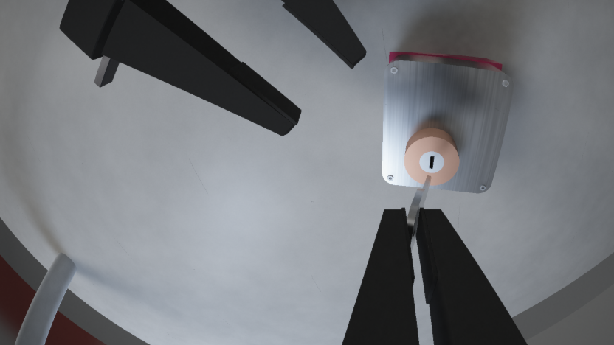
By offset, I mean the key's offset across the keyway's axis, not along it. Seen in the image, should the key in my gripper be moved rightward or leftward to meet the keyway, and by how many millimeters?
Rightward, 1.5 mm

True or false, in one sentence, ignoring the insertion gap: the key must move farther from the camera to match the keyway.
False, it must not move farther from the camera.

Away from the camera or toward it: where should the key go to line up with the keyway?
Toward it

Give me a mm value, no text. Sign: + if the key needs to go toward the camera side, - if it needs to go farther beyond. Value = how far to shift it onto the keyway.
2.8

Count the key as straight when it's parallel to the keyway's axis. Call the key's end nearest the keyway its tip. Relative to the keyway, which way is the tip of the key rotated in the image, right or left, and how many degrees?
Right, 10 degrees
